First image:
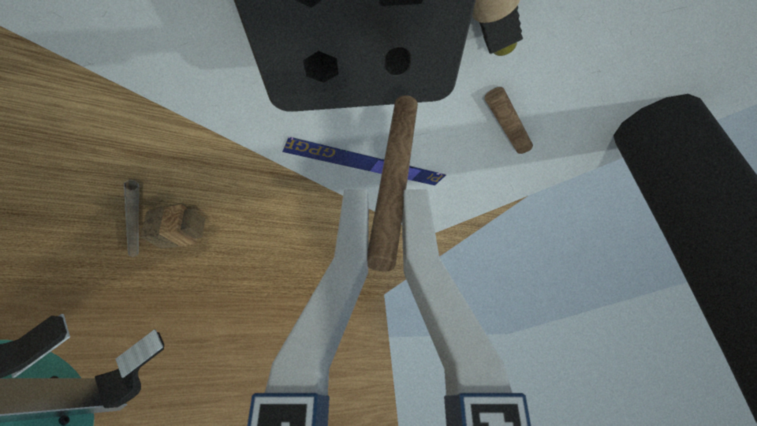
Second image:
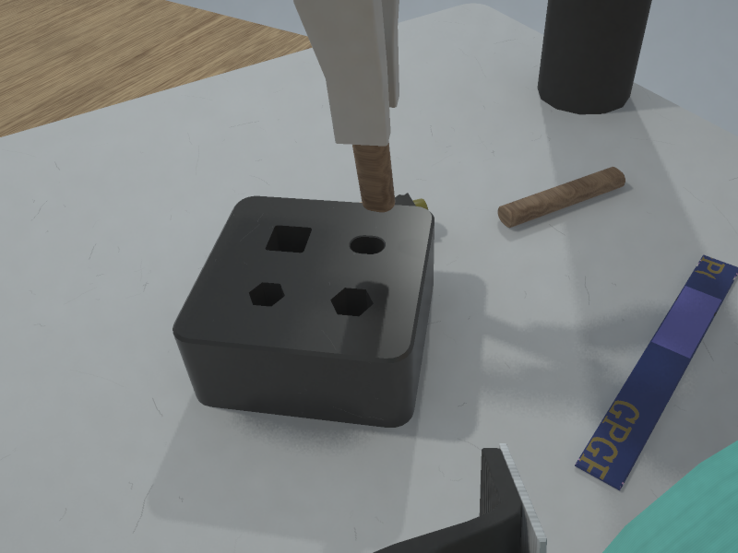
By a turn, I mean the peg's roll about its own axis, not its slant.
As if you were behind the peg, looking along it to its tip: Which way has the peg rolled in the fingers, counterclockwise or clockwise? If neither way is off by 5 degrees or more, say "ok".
clockwise
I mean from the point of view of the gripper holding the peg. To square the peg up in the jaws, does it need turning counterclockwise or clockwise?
counterclockwise
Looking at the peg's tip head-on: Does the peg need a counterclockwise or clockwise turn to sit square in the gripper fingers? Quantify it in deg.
clockwise, 7 degrees
